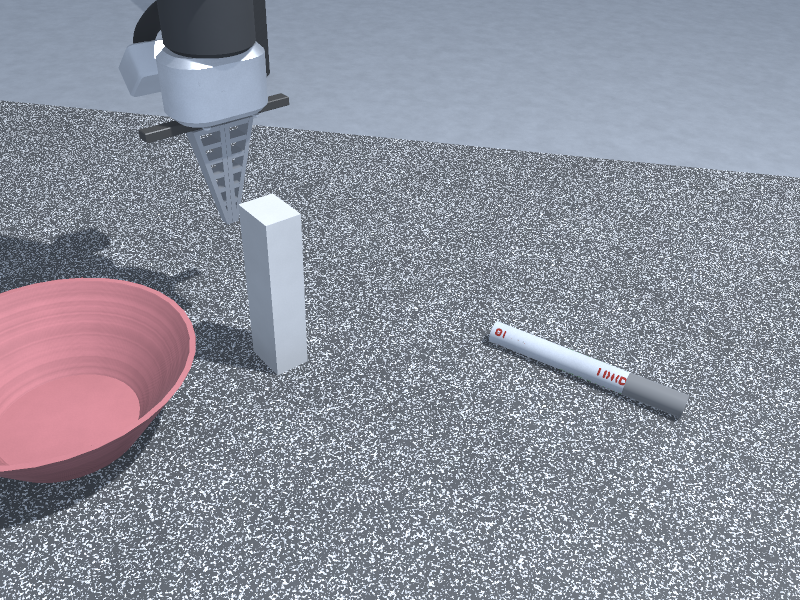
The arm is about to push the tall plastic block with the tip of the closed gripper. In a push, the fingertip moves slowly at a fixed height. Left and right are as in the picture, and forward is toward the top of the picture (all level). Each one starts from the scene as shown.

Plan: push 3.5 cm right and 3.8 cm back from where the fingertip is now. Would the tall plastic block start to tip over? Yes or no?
Yes

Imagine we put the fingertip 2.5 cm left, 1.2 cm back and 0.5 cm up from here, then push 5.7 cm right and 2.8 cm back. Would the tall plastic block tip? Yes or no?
Yes
